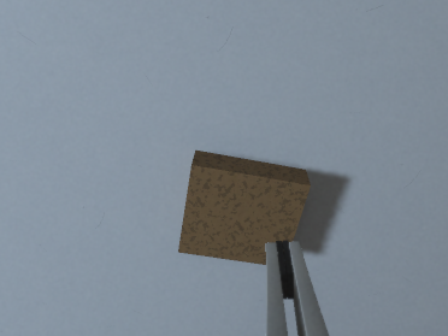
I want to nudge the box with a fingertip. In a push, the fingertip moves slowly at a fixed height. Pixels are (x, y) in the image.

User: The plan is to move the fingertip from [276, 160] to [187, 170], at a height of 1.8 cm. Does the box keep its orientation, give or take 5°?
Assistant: No.
